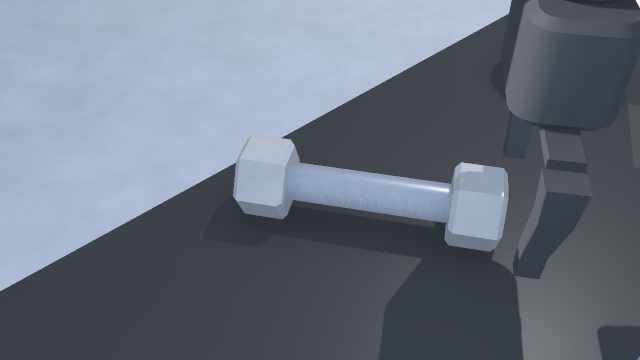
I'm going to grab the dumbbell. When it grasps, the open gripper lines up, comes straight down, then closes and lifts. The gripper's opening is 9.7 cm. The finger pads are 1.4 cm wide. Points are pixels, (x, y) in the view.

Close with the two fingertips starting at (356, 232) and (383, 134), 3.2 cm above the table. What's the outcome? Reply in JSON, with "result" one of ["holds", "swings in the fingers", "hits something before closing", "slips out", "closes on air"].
{"result": "slips out"}
